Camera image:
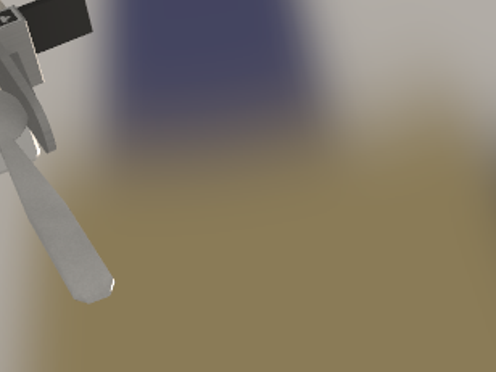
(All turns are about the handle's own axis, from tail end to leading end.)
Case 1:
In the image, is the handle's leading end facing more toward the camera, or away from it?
toward
